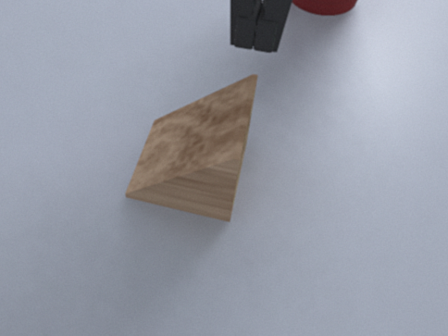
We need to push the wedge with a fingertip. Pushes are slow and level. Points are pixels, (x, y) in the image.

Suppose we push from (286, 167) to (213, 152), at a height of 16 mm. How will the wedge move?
It slides along with almost no turn.
